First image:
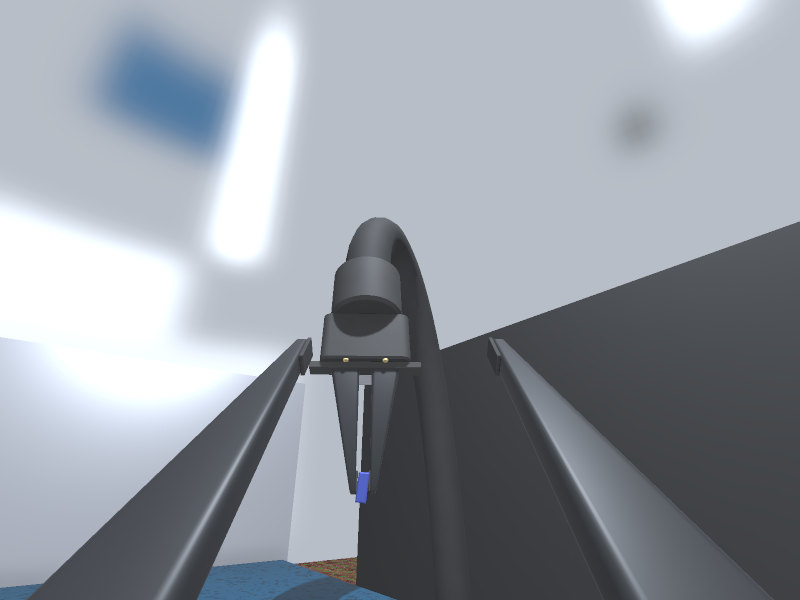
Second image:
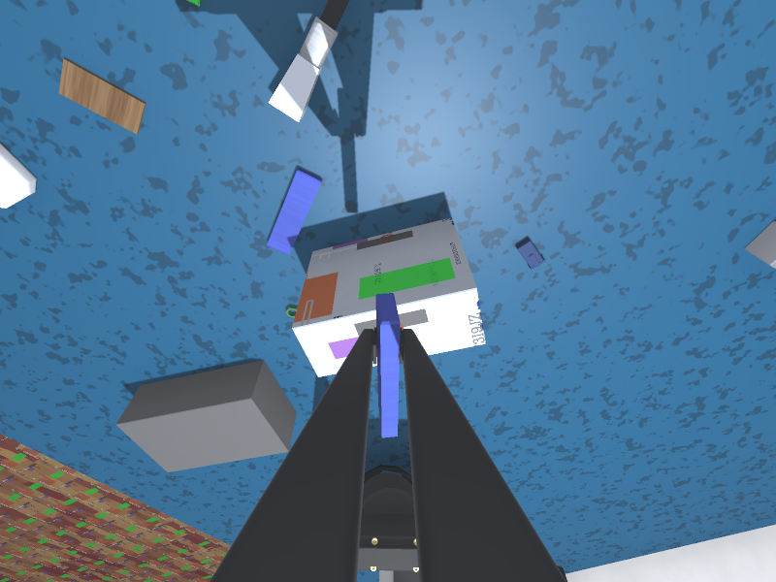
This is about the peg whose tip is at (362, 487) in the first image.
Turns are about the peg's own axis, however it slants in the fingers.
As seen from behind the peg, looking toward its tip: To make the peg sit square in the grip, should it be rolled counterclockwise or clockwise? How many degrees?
clockwise, 6 deg
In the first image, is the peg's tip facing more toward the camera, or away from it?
toward
